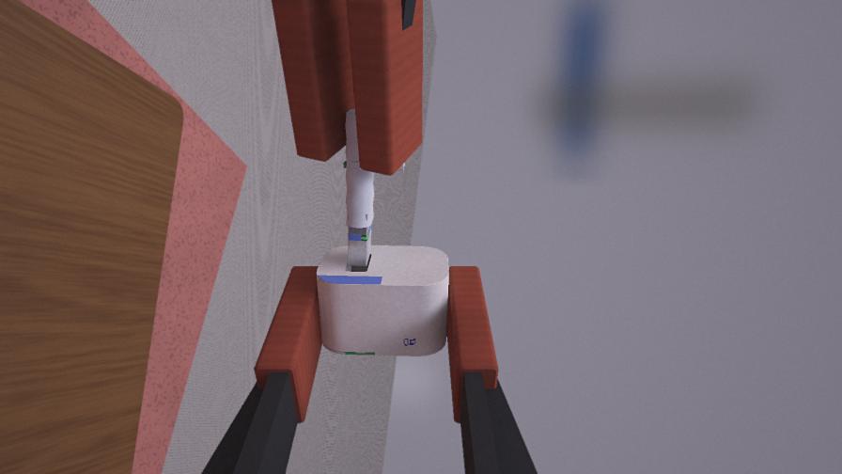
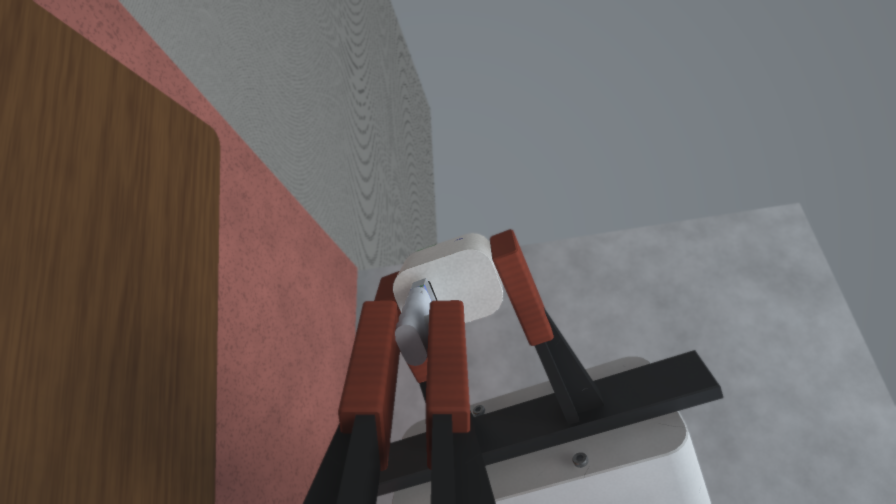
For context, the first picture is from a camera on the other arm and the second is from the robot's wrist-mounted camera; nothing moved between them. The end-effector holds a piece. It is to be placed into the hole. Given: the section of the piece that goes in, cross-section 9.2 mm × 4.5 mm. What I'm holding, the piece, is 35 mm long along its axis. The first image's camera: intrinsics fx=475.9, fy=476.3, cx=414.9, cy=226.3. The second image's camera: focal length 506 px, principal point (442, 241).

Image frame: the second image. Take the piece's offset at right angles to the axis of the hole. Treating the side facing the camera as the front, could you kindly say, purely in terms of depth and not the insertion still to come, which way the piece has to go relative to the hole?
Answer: Toward the back
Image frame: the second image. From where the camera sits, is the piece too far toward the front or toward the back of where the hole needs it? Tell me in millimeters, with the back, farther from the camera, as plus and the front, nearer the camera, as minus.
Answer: -1.2 mm
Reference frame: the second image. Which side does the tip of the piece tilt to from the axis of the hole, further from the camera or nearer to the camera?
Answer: further
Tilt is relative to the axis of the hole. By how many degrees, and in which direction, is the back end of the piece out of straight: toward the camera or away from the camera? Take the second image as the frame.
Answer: 2.3°, toward the camera
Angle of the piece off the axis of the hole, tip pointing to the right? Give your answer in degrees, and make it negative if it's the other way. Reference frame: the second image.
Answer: -1.1
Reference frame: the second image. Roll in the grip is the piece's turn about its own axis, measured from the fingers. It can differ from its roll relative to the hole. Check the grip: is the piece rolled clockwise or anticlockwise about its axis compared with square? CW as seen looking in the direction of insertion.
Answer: anticlockwise
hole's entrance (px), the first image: (358, 262)
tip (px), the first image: (359, 258)
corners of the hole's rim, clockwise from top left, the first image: (351, 253), (372, 253), (366, 271), (344, 271)
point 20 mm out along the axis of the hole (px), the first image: (355, 181)
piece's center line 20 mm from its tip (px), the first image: (360, 178)
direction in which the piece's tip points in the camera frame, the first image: [-0.05, 0.94, 0.35]
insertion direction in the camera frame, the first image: [-0.01, 0.93, 0.37]
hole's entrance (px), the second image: (427, 298)
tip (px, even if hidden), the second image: (425, 293)
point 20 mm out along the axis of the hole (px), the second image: (417, 327)
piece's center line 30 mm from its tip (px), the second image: (413, 336)
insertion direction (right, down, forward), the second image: [0.09, -0.26, 0.96]
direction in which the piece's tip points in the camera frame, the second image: [0.06, -0.23, 0.97]
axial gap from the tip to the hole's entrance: 0.3 mm
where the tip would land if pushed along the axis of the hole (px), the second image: (425, 293)
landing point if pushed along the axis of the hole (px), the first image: (359, 259)
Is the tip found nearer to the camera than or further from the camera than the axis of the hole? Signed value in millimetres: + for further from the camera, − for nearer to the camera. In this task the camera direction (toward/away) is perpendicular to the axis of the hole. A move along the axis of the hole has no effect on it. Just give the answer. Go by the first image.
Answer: 1.5
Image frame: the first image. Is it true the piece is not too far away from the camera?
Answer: No
